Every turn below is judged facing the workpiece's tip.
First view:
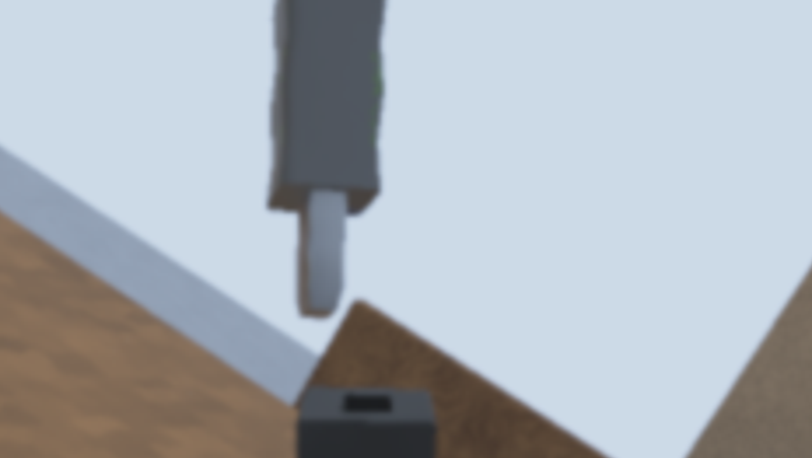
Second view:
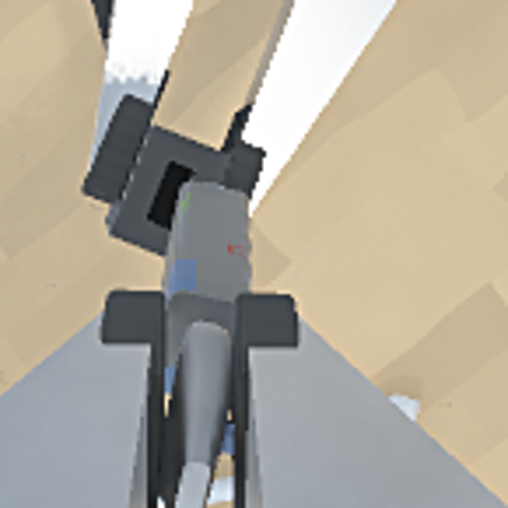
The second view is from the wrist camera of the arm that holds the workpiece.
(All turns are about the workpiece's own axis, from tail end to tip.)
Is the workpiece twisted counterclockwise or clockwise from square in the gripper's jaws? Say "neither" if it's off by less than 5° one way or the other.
Counterclockwise
